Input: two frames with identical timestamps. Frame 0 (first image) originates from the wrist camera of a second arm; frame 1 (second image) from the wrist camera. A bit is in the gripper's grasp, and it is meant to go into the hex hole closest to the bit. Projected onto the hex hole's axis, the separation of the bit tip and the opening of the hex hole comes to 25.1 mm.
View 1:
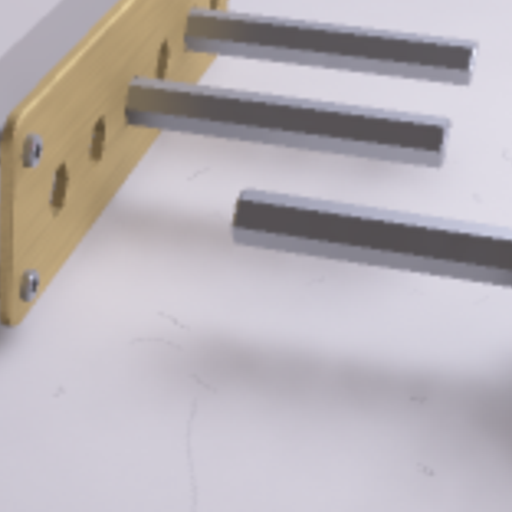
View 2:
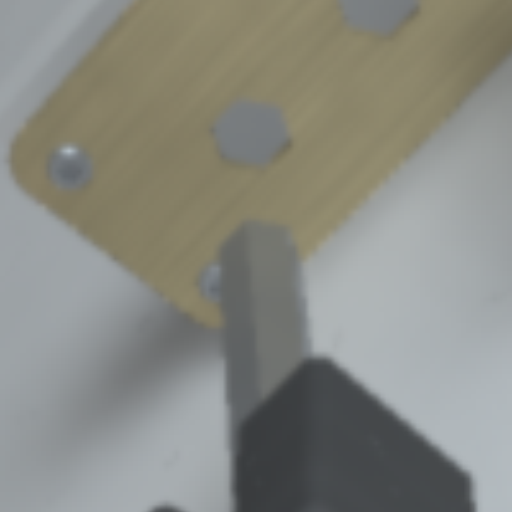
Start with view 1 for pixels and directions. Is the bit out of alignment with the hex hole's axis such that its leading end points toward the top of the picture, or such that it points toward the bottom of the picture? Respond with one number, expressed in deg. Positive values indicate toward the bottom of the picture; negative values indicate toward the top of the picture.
0
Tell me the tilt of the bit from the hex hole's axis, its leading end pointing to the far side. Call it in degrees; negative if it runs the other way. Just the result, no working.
0
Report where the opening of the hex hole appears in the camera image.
(59, 190)
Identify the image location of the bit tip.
(237, 215)
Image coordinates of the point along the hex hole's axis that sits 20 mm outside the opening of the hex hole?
(199, 211)
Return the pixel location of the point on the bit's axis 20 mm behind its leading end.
(386, 238)
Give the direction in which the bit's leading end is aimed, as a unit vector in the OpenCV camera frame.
[-0.94, -0.19, 0.28]
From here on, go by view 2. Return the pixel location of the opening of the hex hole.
(251, 136)
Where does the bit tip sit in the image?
(259, 253)
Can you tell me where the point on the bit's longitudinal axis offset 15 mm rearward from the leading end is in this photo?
(267, 336)
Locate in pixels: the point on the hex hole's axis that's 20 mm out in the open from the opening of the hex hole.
(259, 229)
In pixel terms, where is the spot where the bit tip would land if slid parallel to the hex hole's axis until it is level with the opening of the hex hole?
(249, 134)
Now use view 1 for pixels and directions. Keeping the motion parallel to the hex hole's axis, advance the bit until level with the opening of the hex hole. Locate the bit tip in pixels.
(59, 188)
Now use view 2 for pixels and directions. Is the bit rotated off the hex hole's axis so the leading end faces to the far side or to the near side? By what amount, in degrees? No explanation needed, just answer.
0°
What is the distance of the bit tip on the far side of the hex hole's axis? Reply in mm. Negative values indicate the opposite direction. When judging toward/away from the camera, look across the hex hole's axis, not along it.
0
